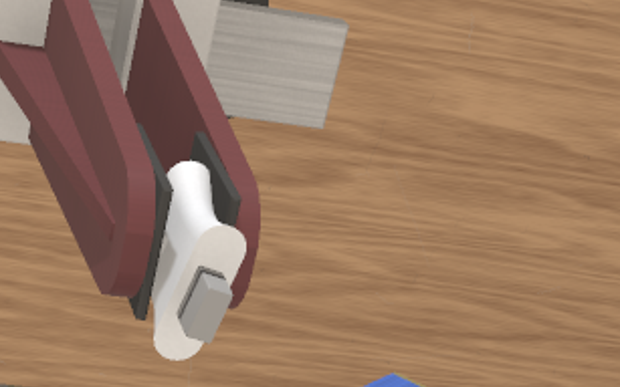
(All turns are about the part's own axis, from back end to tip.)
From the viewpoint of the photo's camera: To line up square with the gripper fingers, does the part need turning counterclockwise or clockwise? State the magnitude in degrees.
12 degrees counterclockwise
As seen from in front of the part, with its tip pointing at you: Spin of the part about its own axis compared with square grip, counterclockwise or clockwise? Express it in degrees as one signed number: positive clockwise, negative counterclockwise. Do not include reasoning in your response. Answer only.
12
